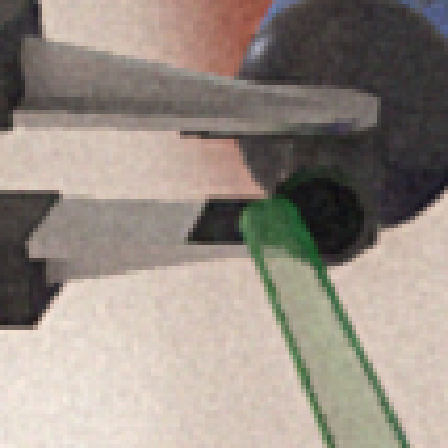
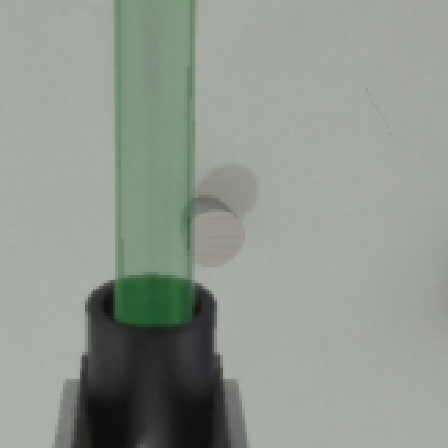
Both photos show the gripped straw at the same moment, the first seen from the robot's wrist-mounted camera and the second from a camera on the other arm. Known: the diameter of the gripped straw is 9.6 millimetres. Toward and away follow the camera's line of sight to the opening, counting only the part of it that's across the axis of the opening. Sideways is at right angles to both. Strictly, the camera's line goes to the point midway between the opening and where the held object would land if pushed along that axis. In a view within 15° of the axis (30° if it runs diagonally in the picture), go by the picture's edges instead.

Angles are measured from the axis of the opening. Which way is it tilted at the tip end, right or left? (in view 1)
left

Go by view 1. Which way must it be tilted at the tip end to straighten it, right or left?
right

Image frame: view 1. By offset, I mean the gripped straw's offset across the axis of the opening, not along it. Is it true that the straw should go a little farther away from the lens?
No

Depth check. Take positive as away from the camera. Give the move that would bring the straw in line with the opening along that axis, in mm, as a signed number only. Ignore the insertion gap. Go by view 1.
-3
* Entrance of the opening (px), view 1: (323, 217)
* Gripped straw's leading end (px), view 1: (270, 224)
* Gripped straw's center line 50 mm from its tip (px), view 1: (327, 355)
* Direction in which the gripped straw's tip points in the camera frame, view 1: [-0.29, -0.45, 0.85]
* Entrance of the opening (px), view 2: (151, 304)
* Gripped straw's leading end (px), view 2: (154, 316)
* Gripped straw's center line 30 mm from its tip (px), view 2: (154, 70)
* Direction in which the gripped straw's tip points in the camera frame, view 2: [-0.01, 0.98, 0.19]
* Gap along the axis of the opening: 3 mm
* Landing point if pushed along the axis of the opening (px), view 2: (154, 335)
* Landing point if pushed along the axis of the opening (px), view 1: (273, 218)
